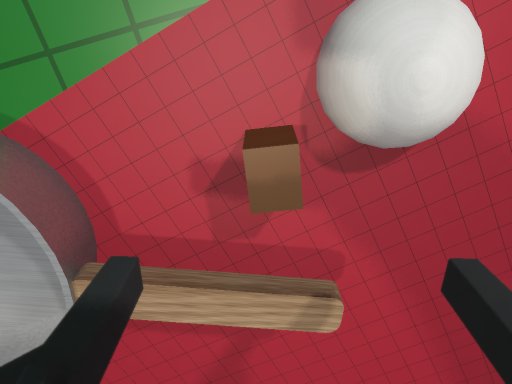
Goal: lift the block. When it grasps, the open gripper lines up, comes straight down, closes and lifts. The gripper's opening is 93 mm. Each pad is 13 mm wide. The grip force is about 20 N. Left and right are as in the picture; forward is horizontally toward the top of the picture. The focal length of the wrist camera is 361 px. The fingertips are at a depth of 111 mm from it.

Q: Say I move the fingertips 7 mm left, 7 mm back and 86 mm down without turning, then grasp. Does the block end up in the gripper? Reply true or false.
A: true

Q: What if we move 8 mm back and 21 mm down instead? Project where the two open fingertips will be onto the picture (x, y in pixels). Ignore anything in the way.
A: (161, 257) and (413, 259)

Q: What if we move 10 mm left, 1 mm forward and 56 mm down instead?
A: (156, 196) and (364, 196)

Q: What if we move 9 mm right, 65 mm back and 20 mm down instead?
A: (195, 368) and (411, 370)
